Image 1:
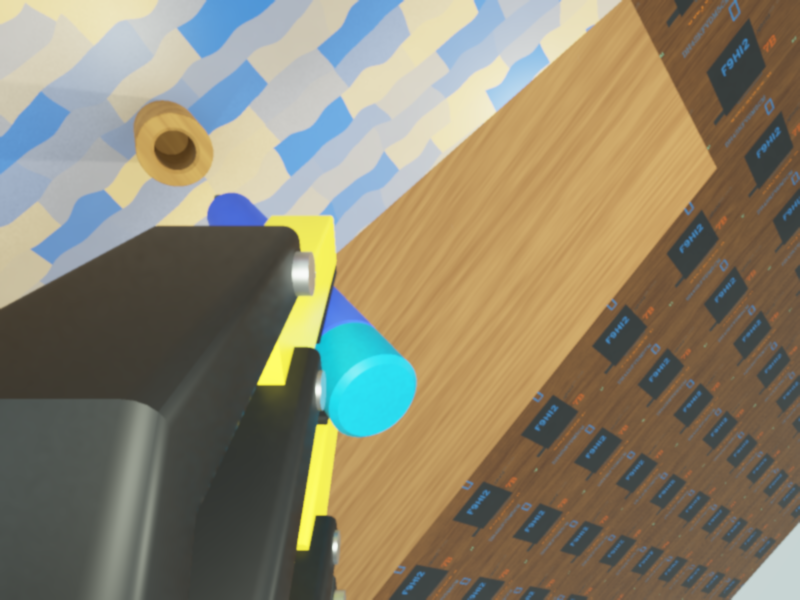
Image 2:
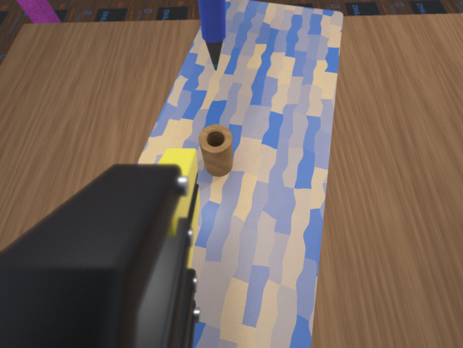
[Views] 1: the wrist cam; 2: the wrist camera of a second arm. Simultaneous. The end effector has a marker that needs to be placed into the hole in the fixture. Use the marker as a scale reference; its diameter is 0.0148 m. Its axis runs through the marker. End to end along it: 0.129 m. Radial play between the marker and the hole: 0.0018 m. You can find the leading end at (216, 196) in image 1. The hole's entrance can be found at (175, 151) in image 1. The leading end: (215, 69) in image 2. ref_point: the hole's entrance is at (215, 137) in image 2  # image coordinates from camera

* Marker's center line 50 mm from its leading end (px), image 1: (251, 240)
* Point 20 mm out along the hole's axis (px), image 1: (179, 159)
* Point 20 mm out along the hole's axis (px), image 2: (213, 125)
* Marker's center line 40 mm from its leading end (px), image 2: (212, 10)
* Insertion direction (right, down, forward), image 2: [0.03, 0.42, 0.91]
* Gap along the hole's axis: 80 mm
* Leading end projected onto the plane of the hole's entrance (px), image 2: (221, 135)
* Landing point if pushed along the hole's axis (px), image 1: (191, 153)

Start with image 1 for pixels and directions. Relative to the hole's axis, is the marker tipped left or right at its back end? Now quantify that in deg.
Right, 2°

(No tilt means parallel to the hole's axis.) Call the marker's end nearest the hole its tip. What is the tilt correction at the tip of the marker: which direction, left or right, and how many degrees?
Right, 2°

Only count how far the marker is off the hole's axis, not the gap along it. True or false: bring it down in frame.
False

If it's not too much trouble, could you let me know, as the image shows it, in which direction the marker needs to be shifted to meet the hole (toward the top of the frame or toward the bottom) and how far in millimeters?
Toward the top of the frame, 2 mm

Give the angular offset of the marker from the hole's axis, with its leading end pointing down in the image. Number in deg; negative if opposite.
1
